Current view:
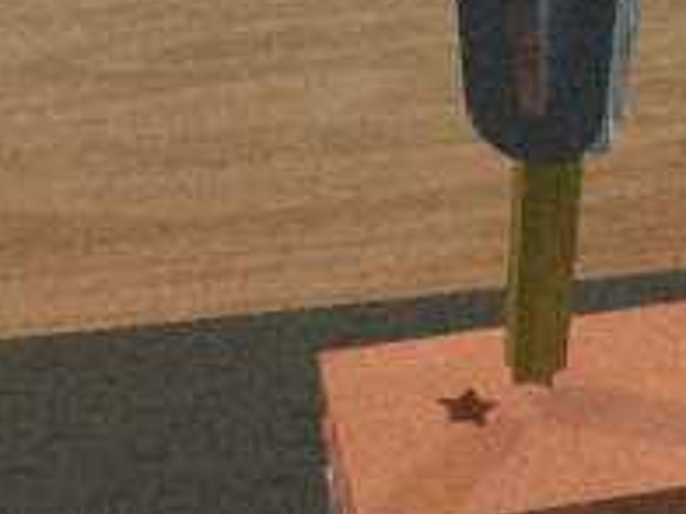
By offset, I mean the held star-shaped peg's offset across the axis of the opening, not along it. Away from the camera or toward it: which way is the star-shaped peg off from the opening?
away

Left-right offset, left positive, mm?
-10.6 mm

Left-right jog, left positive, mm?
10.6 mm

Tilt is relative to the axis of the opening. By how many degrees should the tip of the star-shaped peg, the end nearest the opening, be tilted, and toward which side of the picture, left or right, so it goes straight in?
2° to the right

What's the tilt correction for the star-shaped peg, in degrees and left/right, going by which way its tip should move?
2° right
